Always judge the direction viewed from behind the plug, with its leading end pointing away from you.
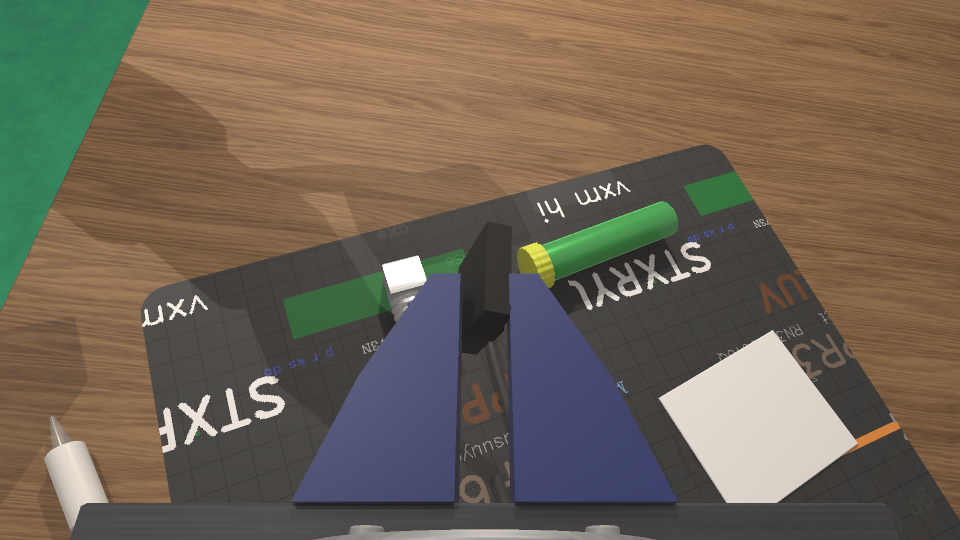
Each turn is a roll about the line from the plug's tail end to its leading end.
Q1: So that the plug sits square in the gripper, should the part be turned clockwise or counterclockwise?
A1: Counterclockwise

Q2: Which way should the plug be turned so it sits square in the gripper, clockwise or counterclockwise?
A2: Counterclockwise
